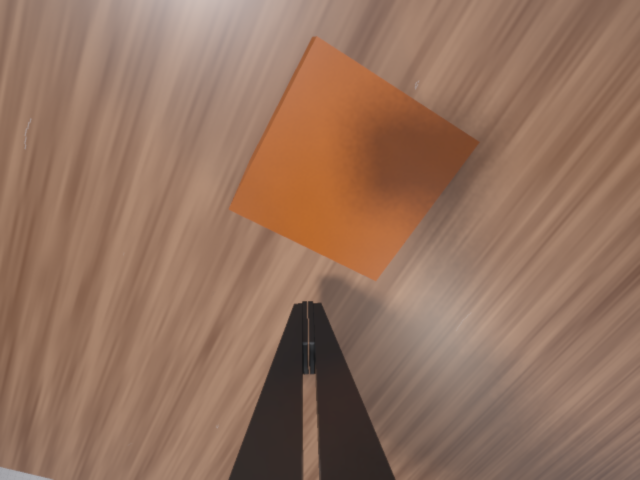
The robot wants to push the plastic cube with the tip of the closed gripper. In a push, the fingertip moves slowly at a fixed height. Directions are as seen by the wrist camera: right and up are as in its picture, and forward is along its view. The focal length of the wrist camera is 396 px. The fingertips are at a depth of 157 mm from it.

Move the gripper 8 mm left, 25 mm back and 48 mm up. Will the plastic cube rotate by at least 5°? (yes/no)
yes

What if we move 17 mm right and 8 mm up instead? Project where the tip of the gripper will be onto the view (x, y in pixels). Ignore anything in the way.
(351, 295)

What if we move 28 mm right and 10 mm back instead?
(383, 320)
